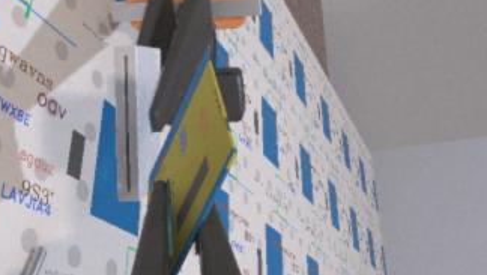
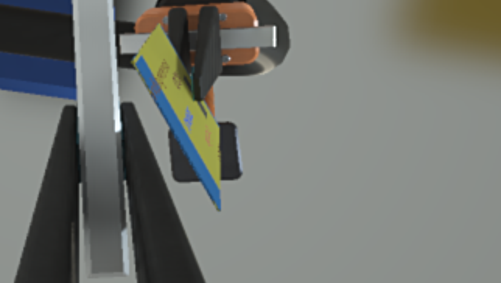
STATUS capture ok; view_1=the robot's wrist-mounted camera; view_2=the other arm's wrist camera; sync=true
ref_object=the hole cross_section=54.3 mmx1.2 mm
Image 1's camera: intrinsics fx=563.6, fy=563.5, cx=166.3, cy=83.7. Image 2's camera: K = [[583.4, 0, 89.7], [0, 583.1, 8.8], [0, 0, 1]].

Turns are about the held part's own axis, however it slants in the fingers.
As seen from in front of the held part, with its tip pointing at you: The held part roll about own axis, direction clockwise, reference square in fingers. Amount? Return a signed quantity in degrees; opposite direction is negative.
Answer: -26
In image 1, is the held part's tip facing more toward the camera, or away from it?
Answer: Away
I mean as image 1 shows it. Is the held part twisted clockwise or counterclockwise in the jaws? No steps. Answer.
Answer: Clockwise
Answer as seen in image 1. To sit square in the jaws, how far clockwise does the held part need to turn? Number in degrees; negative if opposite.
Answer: -26
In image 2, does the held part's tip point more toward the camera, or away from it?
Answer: Toward
